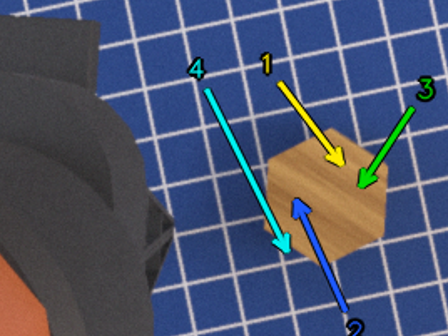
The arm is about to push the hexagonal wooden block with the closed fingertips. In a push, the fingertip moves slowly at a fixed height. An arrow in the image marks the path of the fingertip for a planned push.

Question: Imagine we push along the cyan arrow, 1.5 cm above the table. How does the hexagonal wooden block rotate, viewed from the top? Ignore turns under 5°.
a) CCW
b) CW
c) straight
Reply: a
